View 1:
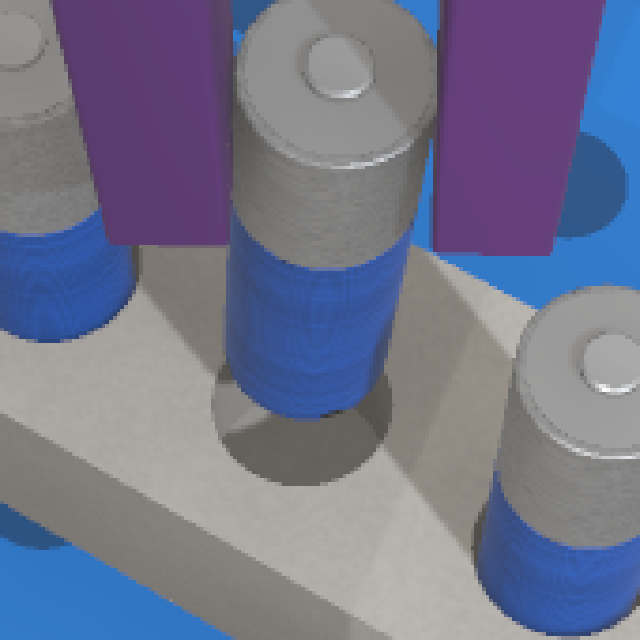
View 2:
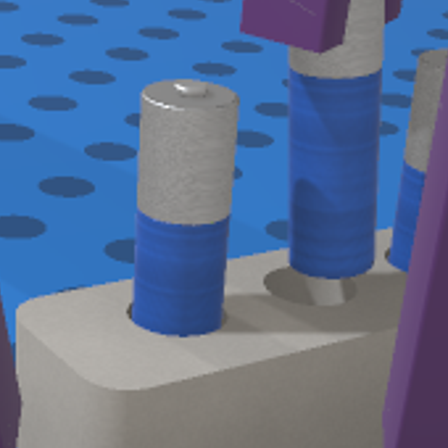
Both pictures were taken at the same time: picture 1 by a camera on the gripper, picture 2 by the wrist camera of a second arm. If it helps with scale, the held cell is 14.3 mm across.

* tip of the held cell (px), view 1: x=305, y=344
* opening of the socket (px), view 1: x=302, y=402
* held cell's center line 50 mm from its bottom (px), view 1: x=339, y=72
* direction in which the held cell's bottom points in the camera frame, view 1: [-0.09, 0.40, 0.91]
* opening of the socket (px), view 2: x=310, y=285
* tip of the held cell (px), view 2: x=331, y=262
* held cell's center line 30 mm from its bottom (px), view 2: x=335, y=81
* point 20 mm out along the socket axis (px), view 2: x=323, y=170
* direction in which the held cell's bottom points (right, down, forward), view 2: [0.01, 0.84, 0.54]
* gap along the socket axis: 0.0050 m
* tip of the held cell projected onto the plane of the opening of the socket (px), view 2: x=327, y=290
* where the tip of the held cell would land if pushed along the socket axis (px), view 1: x=305, y=369
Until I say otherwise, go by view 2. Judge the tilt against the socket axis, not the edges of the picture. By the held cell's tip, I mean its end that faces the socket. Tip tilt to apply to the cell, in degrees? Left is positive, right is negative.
+5.4°
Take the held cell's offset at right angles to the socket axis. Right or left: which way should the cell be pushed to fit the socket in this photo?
It should be pushed to the left.
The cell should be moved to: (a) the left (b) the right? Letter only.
a
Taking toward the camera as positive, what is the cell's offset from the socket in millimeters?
1.3 mm
